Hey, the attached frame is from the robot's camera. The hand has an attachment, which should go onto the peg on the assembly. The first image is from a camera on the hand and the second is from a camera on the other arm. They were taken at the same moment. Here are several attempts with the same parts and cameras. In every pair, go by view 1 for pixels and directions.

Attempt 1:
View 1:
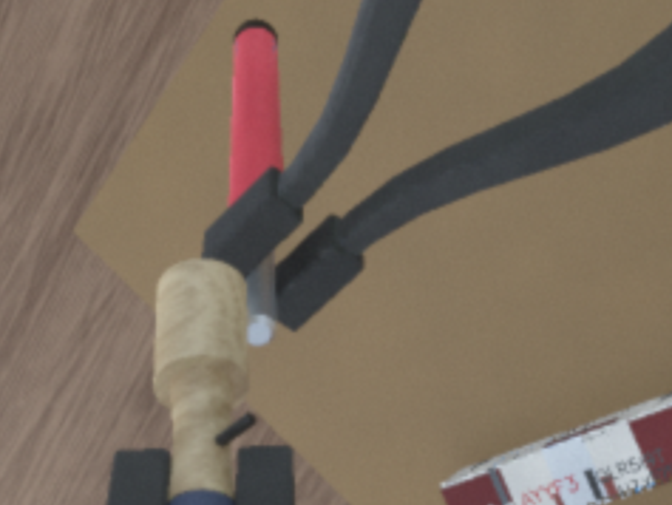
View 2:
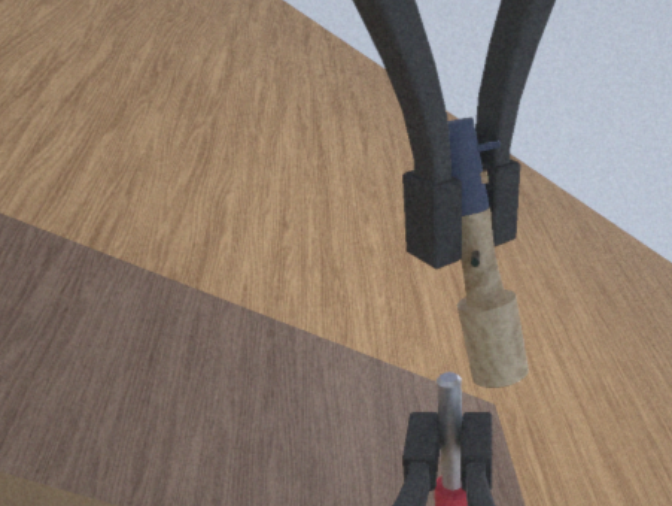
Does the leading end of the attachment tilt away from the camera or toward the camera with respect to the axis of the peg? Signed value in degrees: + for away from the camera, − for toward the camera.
-14
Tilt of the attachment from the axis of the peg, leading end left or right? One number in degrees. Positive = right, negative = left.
-2
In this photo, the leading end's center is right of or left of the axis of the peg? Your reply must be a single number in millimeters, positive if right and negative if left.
-7.6
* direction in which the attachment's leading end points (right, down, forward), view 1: [-0.06, -0.72, 0.69]

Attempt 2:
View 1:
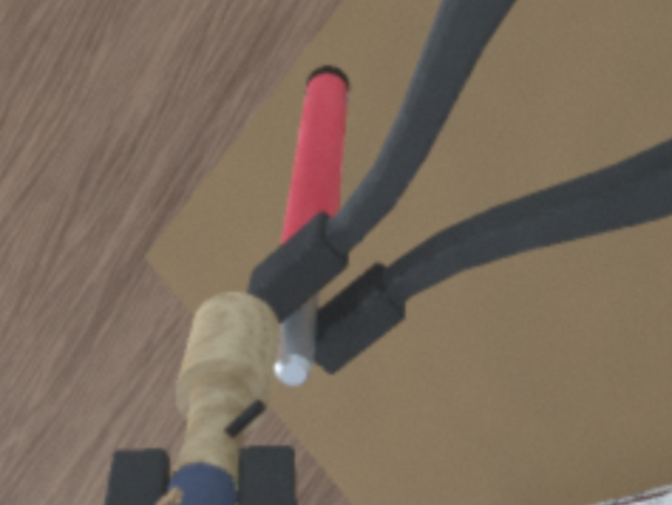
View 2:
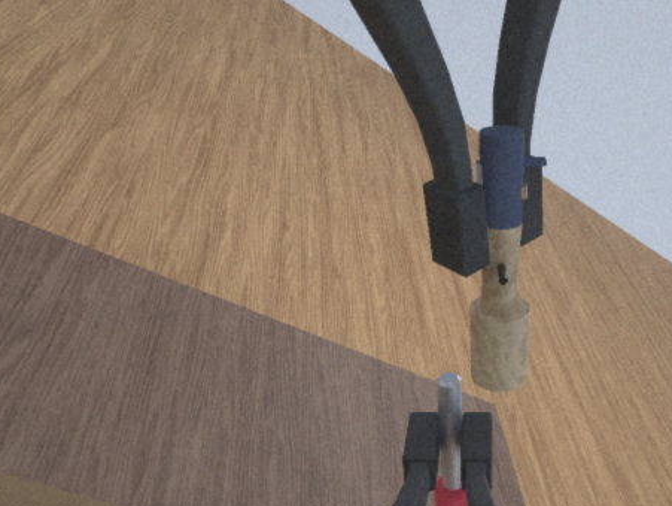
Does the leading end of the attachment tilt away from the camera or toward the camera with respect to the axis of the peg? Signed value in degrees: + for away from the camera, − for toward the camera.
0
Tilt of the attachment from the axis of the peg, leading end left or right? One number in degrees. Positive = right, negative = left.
0
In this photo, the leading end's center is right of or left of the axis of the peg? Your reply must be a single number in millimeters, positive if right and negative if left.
-8.6
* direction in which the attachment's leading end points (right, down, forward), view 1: [0.06, -0.50, 0.86]

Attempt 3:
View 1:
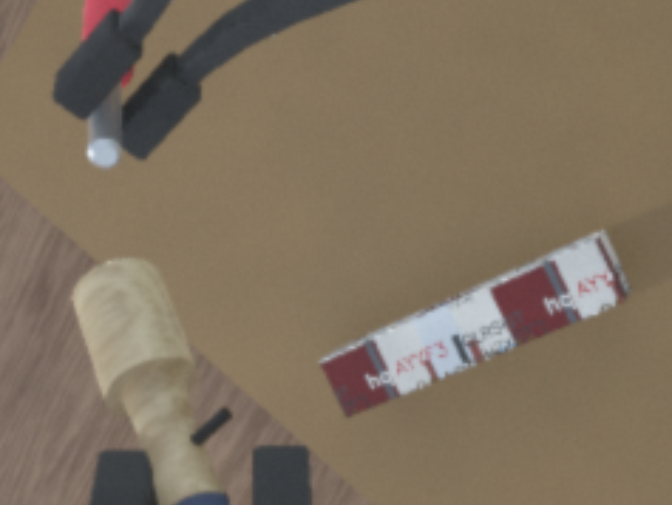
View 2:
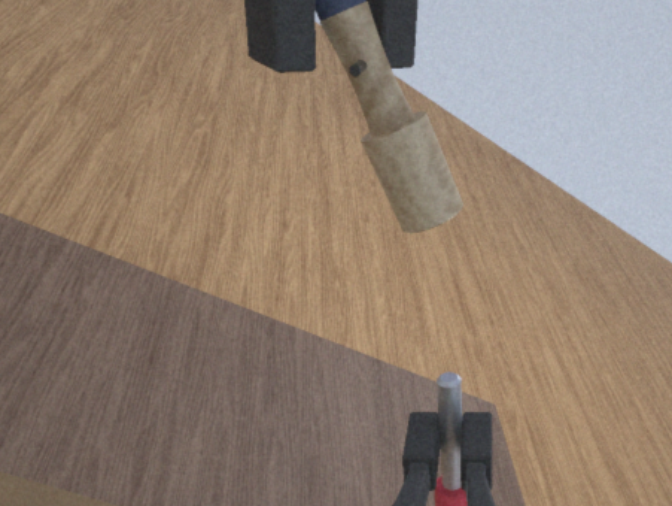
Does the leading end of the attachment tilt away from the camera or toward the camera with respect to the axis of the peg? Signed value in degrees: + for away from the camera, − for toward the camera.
-14
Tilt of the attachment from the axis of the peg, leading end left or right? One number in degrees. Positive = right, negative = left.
-15
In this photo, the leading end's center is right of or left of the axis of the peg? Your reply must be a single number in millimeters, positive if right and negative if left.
1.9
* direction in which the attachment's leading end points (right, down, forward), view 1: [-0.35, -0.73, 0.58]

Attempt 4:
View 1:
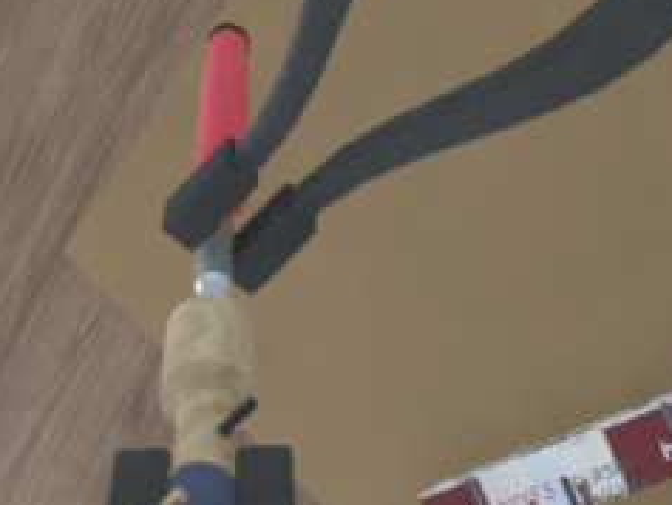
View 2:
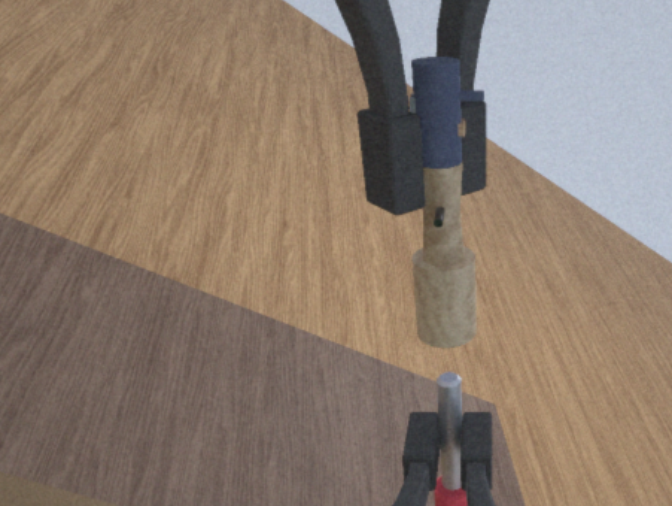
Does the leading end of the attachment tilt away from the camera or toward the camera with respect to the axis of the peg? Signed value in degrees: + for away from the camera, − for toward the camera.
0
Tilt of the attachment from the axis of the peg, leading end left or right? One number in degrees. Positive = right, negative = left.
0
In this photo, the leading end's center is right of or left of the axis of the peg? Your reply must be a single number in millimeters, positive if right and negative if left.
0.0
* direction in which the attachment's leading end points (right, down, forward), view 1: [-0.04, -0.50, 0.87]

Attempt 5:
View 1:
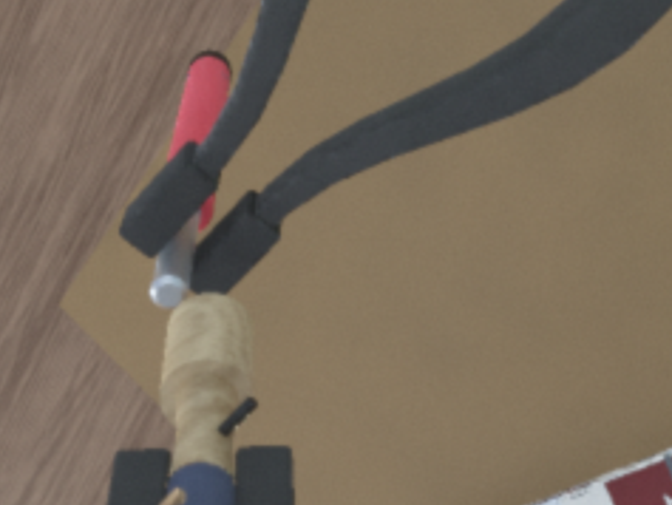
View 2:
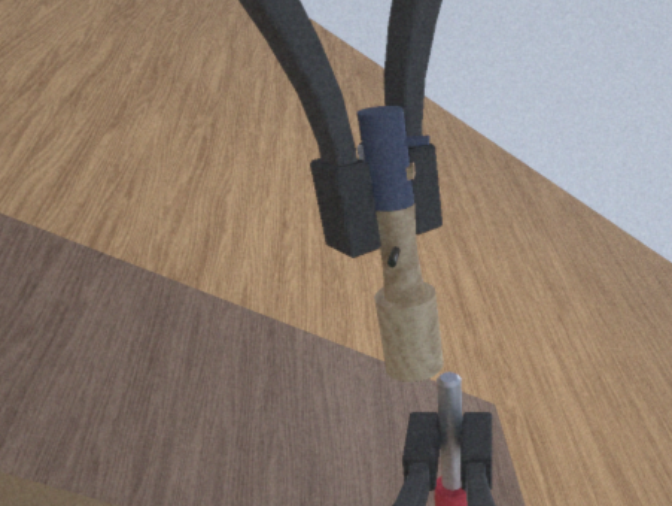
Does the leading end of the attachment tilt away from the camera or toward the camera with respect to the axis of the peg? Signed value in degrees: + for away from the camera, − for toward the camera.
-4
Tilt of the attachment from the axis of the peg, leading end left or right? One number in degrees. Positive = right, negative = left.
-2
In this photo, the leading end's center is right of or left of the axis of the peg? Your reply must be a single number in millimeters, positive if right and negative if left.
6.3
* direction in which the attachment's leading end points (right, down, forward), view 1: [-0.04, -0.50, 0.87]
